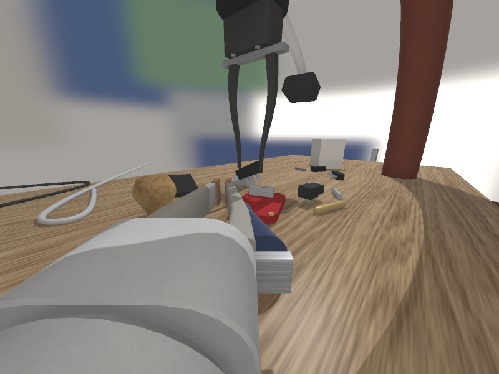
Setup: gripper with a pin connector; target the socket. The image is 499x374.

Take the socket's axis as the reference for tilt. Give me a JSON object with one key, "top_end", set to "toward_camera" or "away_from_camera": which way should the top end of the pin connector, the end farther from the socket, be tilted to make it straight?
{"top_end": "toward_camera"}
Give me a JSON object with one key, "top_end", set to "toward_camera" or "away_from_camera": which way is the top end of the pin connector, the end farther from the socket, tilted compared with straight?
{"top_end": "away_from_camera"}
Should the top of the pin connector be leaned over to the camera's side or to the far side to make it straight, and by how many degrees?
To the camera's side, 6 degrees.
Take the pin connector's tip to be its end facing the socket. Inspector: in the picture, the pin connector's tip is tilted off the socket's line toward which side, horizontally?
Right
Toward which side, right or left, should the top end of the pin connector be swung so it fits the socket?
right
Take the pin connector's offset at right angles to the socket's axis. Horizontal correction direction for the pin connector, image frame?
right
